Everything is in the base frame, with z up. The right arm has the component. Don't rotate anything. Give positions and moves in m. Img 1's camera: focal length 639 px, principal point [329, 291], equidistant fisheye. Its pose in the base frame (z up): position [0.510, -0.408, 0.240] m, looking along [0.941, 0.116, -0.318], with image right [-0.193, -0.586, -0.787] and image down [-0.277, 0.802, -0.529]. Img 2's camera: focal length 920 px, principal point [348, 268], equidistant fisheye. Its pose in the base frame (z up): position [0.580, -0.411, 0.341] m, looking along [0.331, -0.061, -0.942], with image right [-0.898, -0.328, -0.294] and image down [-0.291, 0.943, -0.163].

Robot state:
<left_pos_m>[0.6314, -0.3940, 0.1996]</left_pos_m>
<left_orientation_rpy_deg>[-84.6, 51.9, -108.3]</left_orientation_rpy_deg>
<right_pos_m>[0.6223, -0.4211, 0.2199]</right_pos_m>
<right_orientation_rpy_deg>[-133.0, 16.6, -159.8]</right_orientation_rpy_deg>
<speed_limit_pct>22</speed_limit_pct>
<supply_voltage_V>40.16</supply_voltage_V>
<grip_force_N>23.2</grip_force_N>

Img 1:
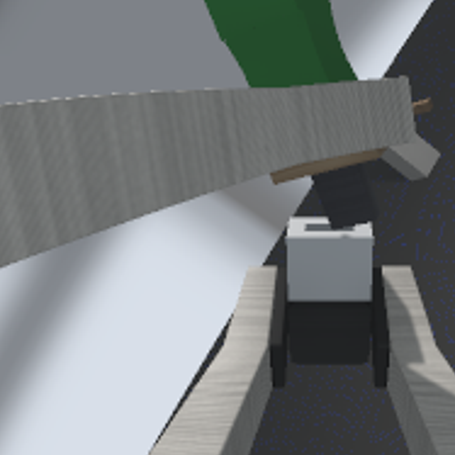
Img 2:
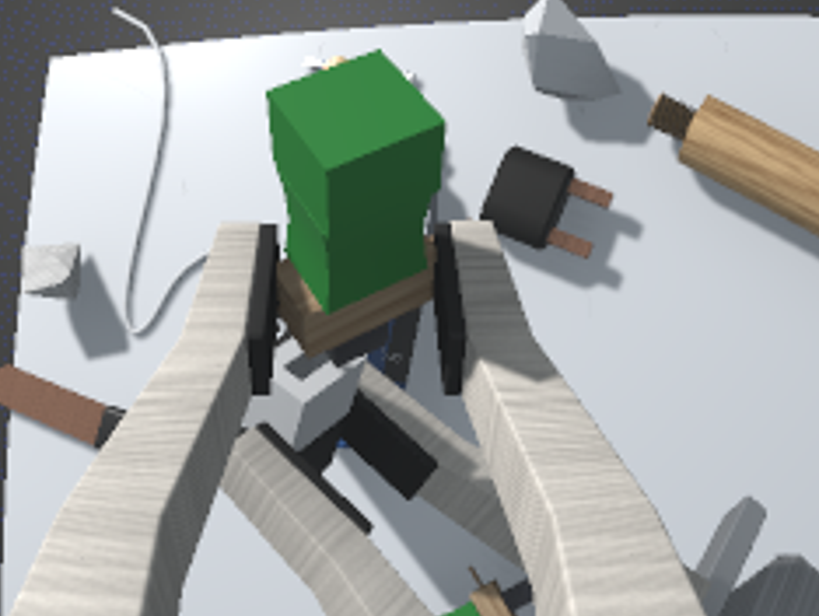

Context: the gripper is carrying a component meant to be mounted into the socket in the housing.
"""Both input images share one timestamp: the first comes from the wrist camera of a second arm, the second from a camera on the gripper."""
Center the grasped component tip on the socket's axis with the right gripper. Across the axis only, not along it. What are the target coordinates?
[0.6274, -0.4192, 0.2237]
